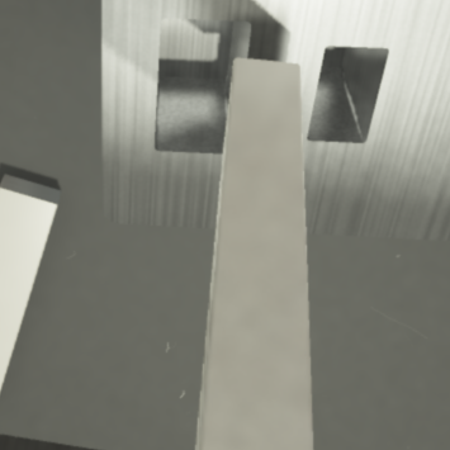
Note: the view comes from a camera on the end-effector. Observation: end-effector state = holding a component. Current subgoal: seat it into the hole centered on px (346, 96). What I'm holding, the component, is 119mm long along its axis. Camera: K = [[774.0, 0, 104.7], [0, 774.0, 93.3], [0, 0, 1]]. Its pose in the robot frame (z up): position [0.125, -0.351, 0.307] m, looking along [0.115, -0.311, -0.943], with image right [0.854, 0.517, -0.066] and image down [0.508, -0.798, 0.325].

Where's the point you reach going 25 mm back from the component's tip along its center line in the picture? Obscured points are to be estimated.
(256, 190)
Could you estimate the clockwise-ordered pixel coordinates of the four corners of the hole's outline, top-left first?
(325, 45), (390, 48), (366, 143), (306, 140)
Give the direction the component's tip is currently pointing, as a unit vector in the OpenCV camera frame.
[0.18, -0.58, 0.79]
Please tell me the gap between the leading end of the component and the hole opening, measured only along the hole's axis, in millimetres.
8.9
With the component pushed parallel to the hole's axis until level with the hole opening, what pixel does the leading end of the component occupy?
(256, 87)
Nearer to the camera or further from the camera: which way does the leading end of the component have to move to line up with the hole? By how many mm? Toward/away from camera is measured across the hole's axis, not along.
8.0 mm further
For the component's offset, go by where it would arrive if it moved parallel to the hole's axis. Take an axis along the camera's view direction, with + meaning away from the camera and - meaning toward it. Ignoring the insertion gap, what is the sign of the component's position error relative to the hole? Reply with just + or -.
-
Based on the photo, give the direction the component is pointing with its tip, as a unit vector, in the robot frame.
[-0.05, 0.31, -0.95]
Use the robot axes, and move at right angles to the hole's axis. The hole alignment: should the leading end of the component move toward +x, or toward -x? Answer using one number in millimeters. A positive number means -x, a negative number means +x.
-18.2
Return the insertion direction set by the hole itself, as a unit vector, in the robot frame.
[-0.14, 0.24, -0.96]
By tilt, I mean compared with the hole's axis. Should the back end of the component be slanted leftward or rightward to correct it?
It should be slanted rightward.
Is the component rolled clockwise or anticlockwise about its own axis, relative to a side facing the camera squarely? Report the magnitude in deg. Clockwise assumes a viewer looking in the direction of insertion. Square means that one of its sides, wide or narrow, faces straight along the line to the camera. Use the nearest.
5° clockwise
